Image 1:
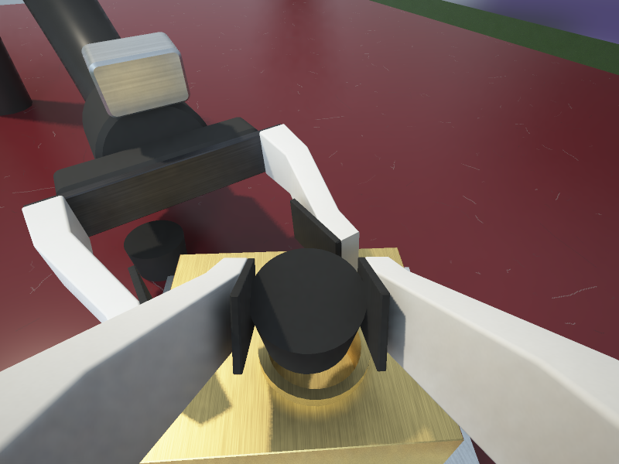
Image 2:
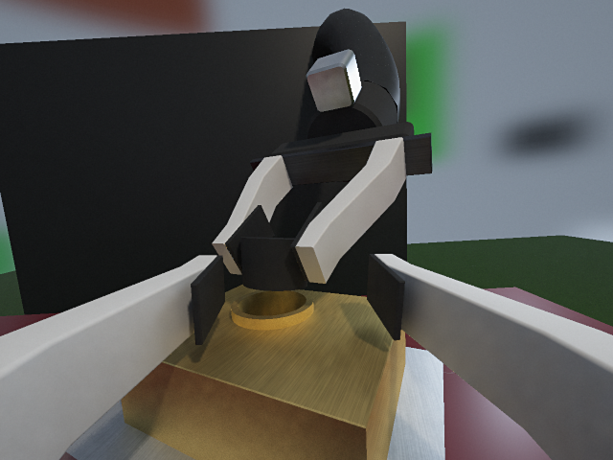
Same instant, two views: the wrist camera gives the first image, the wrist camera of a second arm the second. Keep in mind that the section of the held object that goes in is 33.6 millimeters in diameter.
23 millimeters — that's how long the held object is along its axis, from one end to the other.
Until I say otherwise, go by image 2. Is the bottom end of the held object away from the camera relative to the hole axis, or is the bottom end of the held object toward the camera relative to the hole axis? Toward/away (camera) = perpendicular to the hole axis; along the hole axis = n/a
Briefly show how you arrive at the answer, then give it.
Image 2: bottom at (275, 284), hole at (272, 301)
Image 1: bottom at (307, 327), hole at (314, 342)
Let g be the gap along the axis, d the offset away from image 2's camera, and s the offset to the right in image 2
s ≈ 2.0 mm
In image 2 it looks 8.1 mm out along the axis: 0.94 g + 0.35 d = 8.1
In image 1 it looks 4.8 mm out along the axis: 0.51 g - 0.65 d - 0.56 s = 4.8
Solving: g = 9.3 mm, d = -1.8 mm
Answer: toward

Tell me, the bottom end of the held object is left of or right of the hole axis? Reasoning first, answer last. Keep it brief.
Bottom at (275, 284), hole at (272, 301)
Gap along the axis ≈ 9.4 mm
Pushed straight in, it lands at (276, 302)
Its miss has a component of 4.1 px right
Scale that way ≈ 1.99 px/mm
Offset = 4.1 / 1.99 = 2.1 mm
Answer: right

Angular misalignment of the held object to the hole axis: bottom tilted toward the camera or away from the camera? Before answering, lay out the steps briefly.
If it were straight, the held object would be seen about 73° from end-on
It's seen about 79° from end-on
Its back end leans 79 - 73 = 6° away from the camera, so its bottom points toward the camera
Answer: toward
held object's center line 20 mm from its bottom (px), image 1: (307, 300)
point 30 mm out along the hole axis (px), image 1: (317, 291)
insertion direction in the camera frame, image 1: [-0.03, 0.74, 0.67]
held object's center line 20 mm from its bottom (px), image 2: (276, 244)
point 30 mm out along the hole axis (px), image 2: (268, 243)
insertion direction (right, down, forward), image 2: [0.06, 0.99, 0.13]
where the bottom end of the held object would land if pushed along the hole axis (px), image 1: (307, 342)
